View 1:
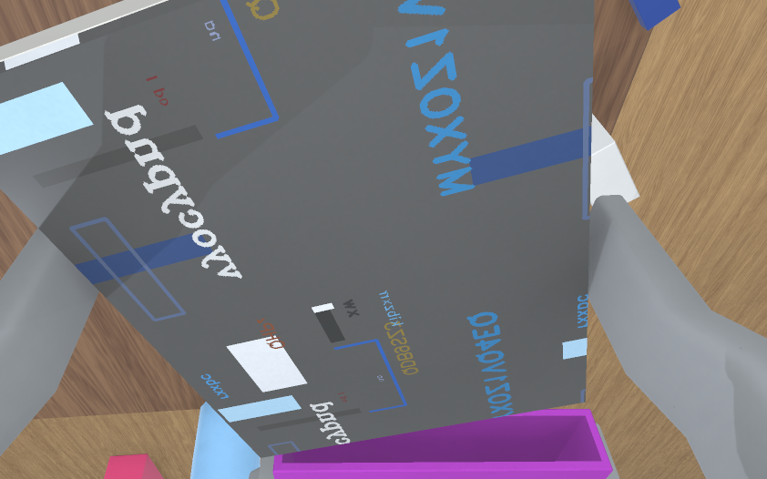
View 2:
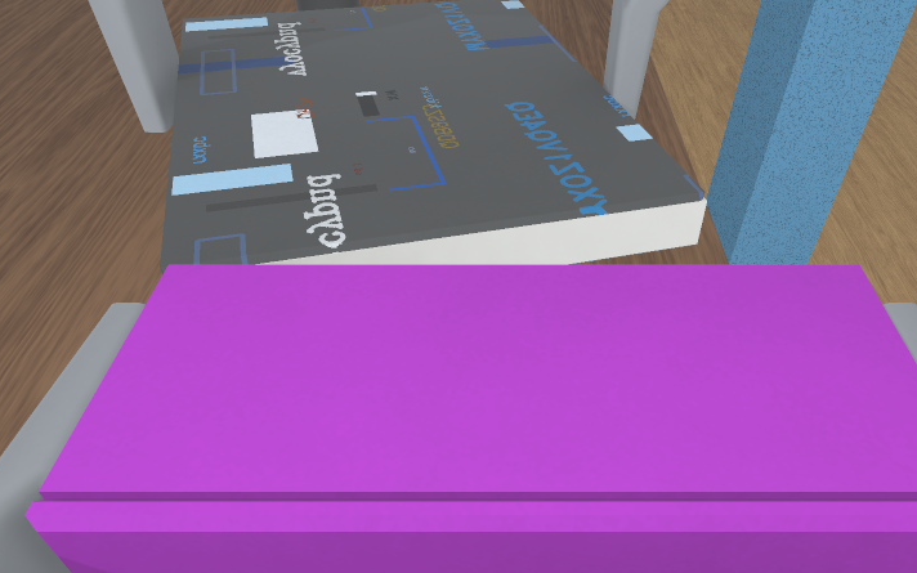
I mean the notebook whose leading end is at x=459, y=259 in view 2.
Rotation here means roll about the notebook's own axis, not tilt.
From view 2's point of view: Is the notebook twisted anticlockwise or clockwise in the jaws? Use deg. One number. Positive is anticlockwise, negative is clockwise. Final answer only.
0

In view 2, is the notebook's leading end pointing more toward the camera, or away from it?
Toward
